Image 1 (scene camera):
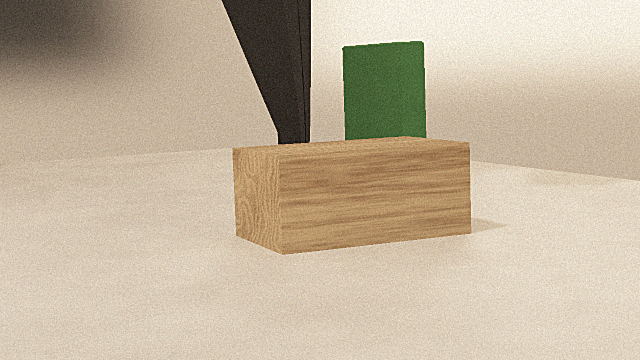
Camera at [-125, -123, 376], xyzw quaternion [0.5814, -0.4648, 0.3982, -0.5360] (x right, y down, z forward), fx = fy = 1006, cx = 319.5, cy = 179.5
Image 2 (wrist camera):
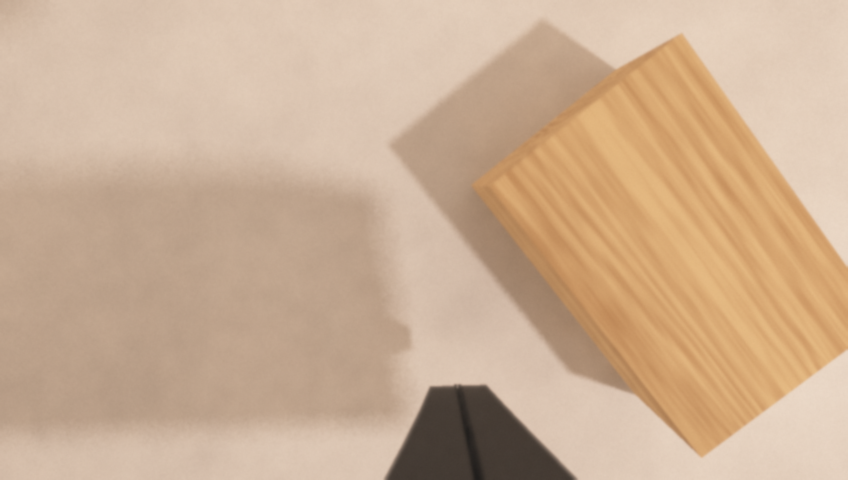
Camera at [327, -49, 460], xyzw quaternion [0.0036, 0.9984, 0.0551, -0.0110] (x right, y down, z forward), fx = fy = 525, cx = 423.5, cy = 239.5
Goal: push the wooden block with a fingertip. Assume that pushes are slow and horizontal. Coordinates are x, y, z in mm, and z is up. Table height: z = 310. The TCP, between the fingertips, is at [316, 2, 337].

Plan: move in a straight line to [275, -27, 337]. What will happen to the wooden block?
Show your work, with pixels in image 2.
The push goes from [457, 393] to [630, 275].
In image 2, it goes mostly right.
The center of mass is at [654, 245]. Projected to the push's height, it's at [671, 249].
The push's line passes through the center of mass.
Pushing right, through the center of mass, slides it with almost no turn.
Answer: It slides along with almost no turn.
